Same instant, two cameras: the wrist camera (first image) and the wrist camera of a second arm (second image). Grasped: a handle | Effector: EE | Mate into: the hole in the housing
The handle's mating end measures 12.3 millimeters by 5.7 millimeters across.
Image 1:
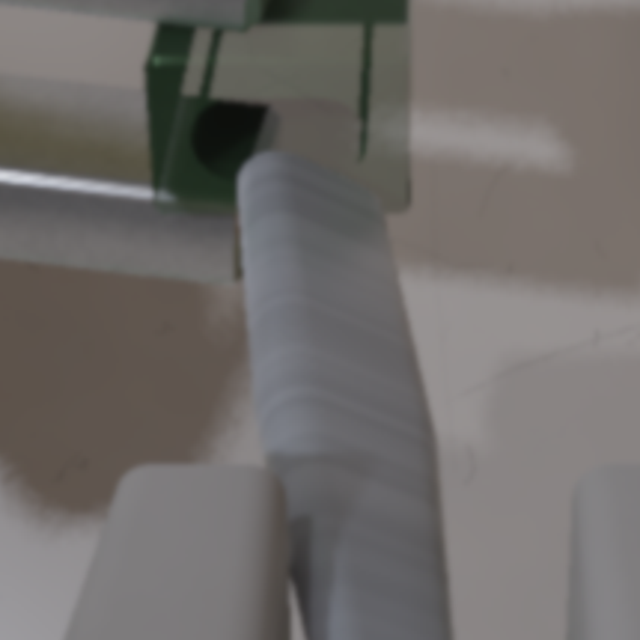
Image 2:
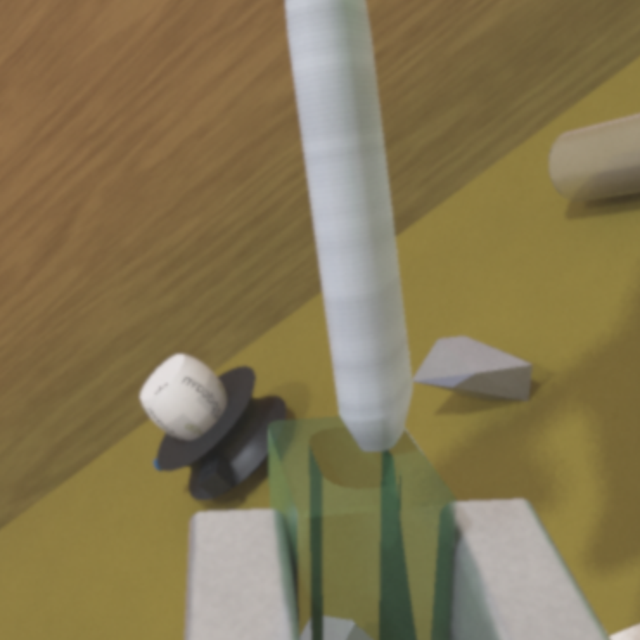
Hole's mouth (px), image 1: [278, 140]
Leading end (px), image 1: [308, 181]
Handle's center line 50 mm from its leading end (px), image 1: [360, 518]
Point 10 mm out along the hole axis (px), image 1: [270, 202]
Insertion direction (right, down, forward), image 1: [0.00, -0.48, 0.88]
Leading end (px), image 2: [382, 438]
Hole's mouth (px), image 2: [353, 455]
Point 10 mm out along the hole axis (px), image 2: [353, 359]
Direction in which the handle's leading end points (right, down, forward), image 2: [0.15, 0.97, 0.19]
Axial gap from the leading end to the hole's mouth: 0.0005 m
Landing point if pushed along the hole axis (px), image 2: [382, 443]
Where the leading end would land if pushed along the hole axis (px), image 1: [308, 178]
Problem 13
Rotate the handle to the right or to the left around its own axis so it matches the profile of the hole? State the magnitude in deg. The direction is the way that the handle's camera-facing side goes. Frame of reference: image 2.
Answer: Right, 28.6 deg
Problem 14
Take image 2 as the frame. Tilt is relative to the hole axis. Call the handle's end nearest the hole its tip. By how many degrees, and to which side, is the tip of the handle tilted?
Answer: 7.6° to the right
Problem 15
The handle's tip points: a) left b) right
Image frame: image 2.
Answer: b
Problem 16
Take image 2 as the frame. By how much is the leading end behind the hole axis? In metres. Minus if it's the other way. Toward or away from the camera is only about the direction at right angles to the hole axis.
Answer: +0.0031
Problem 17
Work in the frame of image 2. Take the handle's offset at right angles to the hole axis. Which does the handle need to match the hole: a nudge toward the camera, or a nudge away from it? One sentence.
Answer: It needs a nudge toward the camera.
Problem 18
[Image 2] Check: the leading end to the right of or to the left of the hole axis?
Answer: Right
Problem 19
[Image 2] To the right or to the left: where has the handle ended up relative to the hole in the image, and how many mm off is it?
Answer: To the right, 2.9 mm
